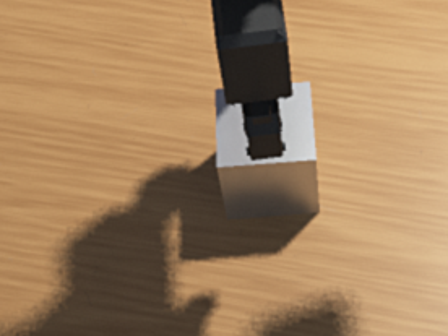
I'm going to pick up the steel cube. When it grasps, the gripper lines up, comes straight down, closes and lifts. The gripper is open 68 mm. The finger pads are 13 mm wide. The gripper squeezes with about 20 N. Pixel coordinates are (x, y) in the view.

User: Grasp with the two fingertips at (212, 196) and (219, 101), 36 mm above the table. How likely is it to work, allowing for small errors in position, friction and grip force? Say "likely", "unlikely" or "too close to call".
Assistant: too close to call
